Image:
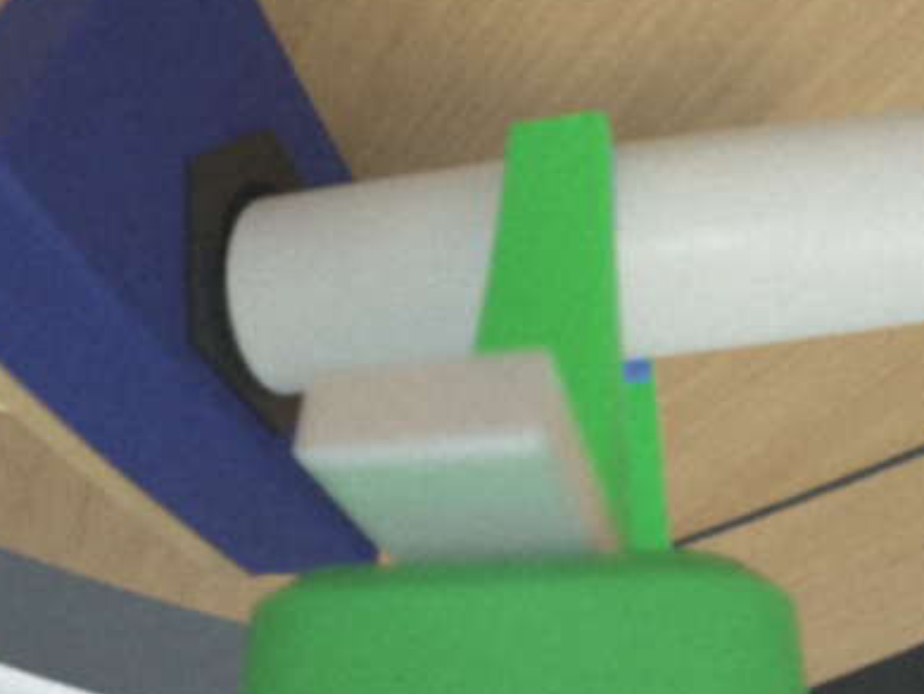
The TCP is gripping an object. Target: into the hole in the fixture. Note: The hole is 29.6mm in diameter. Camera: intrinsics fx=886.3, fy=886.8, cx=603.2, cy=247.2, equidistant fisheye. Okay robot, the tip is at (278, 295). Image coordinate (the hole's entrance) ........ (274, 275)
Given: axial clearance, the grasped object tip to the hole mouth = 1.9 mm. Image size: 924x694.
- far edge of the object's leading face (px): (317, 287)
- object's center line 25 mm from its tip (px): (437, 275)
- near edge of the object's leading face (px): (230, 305)
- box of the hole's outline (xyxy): [219, 179, 319, 373]
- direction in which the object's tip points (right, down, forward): [-0.99, 0.13, 0.11]
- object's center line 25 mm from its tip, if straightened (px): (434, 269)
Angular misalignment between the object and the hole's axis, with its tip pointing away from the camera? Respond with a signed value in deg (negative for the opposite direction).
-2
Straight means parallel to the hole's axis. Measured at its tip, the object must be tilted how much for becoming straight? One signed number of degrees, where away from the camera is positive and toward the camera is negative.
+2°
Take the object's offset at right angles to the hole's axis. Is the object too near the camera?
Yes
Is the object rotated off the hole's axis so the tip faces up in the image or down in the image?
up
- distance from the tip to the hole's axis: 4 mm
